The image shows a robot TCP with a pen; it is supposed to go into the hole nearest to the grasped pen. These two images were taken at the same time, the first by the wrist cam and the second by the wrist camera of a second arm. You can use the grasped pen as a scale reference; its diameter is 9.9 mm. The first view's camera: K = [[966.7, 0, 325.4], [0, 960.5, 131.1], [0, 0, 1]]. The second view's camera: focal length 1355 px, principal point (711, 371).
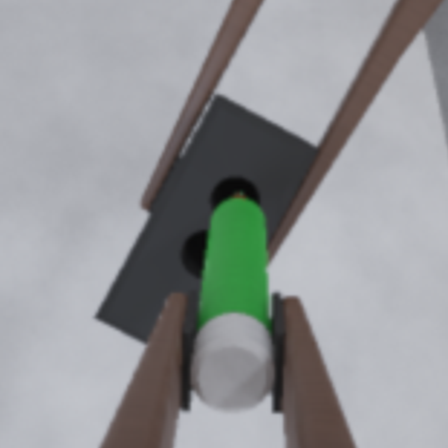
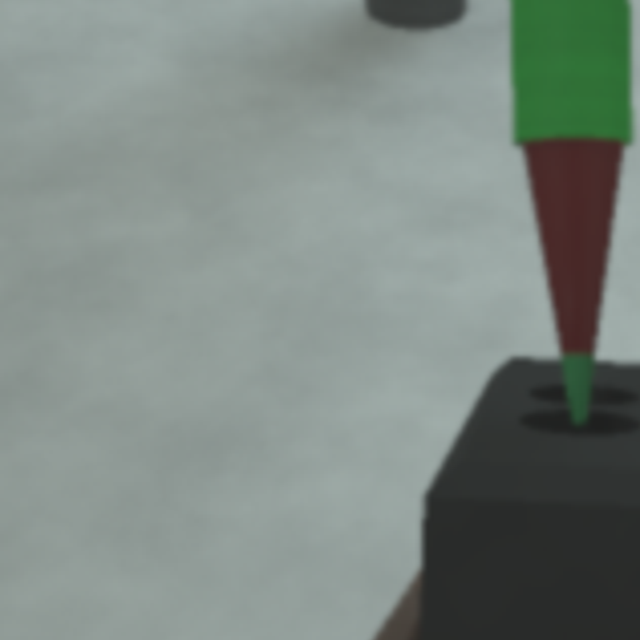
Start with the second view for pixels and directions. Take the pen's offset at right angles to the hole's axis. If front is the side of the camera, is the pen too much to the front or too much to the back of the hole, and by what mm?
Too much to the front, 2 mm.
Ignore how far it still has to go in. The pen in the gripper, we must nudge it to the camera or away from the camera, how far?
Away from the camera, 2 mm.
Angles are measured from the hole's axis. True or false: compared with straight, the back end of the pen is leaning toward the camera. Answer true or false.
false
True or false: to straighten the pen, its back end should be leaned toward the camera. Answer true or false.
true
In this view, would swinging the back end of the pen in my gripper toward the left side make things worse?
Yes
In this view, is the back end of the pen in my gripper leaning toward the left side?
Yes
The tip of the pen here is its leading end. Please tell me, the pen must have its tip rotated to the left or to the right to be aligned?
To the left.
